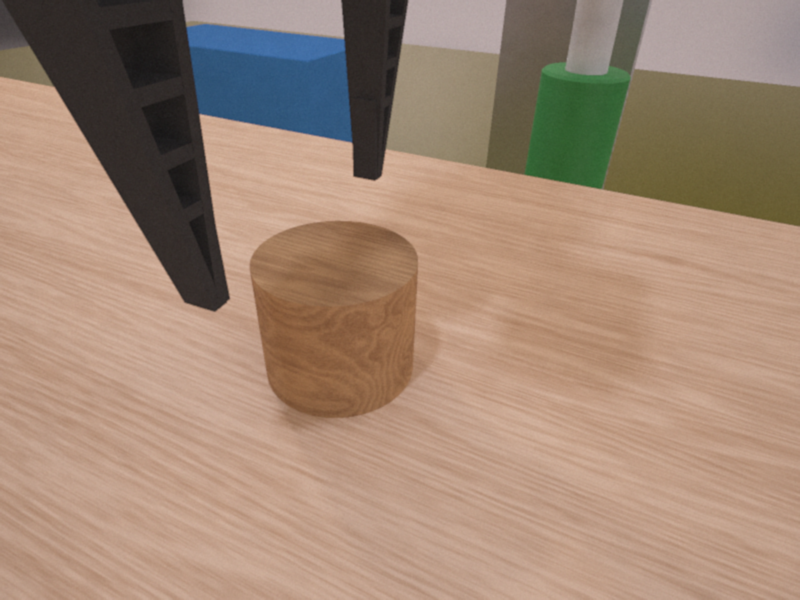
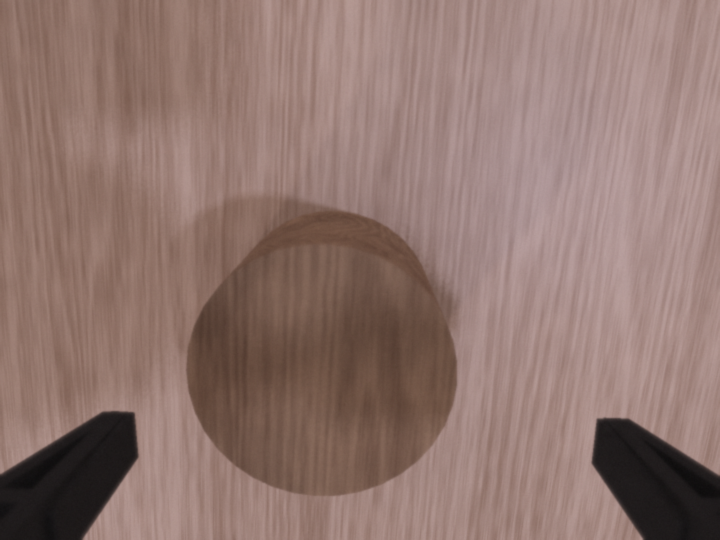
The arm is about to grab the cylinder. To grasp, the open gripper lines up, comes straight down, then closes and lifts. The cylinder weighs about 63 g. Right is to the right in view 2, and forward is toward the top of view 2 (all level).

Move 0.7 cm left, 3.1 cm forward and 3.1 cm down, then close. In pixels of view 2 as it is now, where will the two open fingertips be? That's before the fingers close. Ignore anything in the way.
[147, 230] and [520, 235]

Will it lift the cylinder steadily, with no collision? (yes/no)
no
